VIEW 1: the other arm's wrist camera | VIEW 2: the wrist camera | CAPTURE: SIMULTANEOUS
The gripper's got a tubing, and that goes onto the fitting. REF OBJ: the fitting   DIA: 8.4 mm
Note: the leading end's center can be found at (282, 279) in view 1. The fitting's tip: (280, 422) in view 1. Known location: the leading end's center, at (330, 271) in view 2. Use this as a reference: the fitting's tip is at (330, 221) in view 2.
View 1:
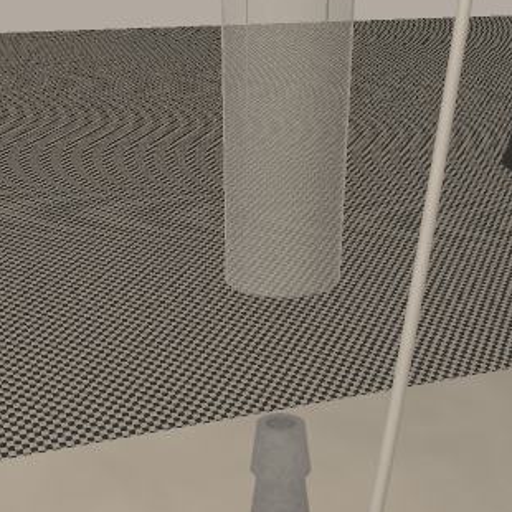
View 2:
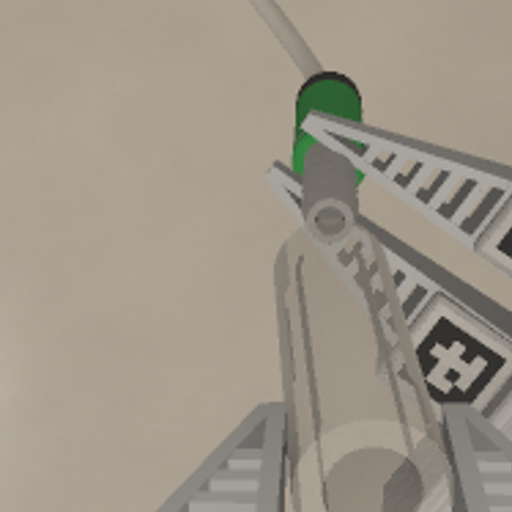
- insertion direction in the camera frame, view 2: [0.10, -0.28, 0.95]
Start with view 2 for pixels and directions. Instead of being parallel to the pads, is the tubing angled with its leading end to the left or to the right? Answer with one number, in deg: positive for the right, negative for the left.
-4
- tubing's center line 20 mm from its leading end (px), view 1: (285, 110)
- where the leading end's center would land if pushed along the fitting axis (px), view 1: (280, 422)
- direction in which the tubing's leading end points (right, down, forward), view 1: [0.04, 0.89, 0.45]
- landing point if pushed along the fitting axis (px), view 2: (330, 221)
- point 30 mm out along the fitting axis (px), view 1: (282, 195)
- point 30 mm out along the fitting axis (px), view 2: (331, 303)
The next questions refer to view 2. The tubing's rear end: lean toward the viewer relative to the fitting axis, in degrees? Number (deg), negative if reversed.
-2
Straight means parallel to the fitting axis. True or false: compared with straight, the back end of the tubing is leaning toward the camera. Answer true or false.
false
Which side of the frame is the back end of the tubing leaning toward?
Right
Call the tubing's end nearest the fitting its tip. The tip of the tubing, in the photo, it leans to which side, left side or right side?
left
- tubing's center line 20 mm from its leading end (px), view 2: (344, 344)
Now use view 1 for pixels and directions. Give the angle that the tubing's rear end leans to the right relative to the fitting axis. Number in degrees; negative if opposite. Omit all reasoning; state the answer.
1
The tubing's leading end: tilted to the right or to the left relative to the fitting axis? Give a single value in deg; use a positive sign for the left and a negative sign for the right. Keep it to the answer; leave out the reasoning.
1
